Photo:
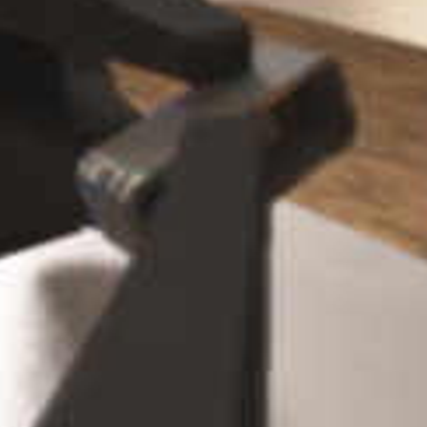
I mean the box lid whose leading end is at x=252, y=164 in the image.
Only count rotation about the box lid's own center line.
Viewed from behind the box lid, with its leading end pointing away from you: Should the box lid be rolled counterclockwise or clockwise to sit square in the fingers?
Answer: counterclockwise
